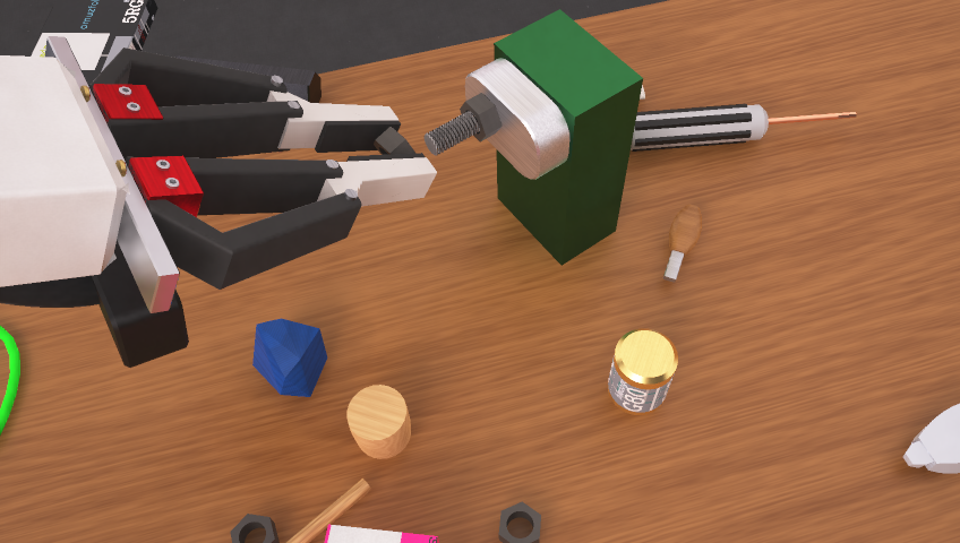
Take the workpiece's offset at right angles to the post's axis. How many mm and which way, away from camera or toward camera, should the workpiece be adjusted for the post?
5.2 mm toward the camera.
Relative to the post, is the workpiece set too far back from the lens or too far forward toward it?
Too far back from the lens, 5.2 mm.
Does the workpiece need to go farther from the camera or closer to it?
Closer to the camera, by 5.2 mm.
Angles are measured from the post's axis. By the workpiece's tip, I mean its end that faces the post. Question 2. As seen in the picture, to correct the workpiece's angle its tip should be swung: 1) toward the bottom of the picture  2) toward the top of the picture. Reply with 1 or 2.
1
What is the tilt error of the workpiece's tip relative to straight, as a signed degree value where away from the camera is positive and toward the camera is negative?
-5°
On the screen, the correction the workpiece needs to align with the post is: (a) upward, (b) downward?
(b) downward
